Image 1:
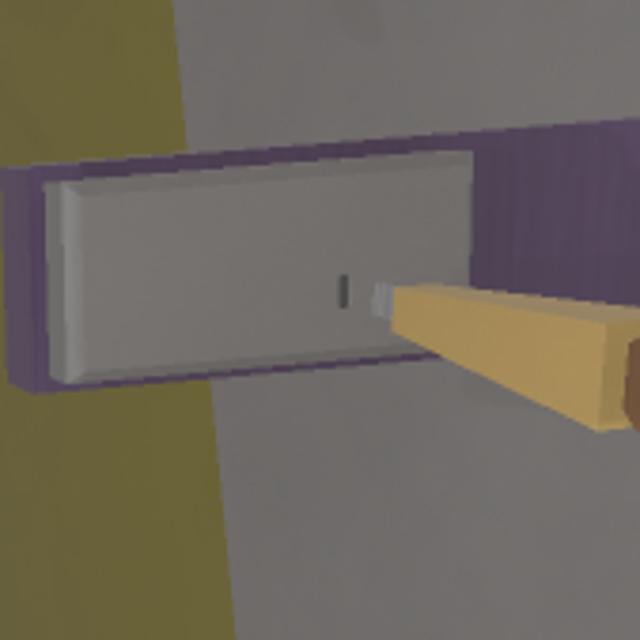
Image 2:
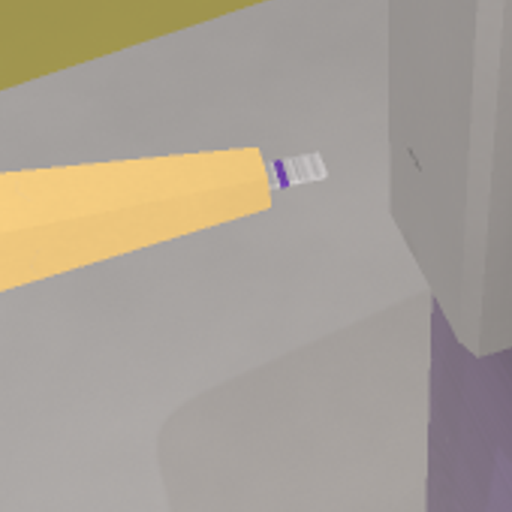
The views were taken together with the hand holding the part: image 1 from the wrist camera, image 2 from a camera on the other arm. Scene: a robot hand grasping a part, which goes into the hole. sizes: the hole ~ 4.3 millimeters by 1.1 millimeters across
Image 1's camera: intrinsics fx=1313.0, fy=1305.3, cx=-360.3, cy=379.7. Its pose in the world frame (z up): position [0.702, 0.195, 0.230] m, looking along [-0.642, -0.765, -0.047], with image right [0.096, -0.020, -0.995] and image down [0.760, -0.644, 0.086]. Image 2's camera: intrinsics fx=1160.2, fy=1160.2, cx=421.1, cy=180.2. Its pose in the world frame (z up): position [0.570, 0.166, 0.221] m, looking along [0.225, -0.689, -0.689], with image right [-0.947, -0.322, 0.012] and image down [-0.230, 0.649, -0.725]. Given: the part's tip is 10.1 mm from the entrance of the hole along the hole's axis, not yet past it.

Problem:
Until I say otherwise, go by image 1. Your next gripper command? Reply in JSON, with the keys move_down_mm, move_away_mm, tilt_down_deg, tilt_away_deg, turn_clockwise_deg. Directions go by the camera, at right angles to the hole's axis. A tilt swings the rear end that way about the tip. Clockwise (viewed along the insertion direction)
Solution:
{"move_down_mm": -0.2, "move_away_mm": 2.3, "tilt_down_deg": -4, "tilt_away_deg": -1, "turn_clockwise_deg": 1}
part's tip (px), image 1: [376, 298]
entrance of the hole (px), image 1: [344, 291]
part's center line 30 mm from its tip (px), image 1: [578, 354]
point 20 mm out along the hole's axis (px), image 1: [455, 308]
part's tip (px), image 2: [323, 165]
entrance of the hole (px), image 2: [412, 156]
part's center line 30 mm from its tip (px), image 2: [25, 225]
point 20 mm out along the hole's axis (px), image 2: [231, 203]
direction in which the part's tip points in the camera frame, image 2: [0.95, -0.20, 0.22]
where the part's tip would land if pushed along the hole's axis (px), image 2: [413, 142]
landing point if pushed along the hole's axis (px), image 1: [325, 290]
